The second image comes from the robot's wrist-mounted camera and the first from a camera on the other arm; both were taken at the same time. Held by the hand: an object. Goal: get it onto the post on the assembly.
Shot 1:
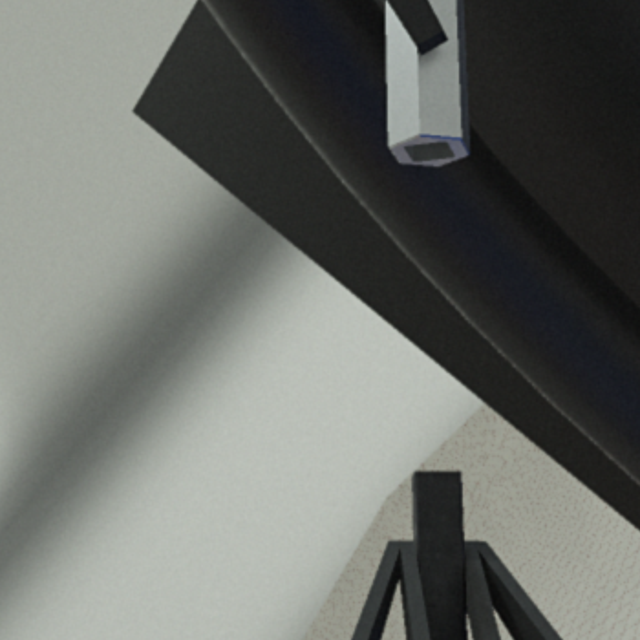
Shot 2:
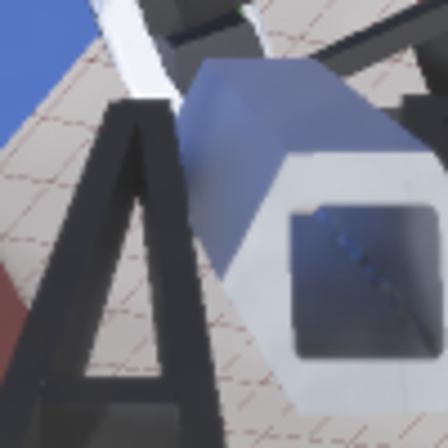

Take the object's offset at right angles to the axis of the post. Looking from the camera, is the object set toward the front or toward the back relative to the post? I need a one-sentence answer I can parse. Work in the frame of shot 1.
It is set toward the back.
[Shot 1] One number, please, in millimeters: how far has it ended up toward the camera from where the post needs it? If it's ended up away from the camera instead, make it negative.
-2.1 mm
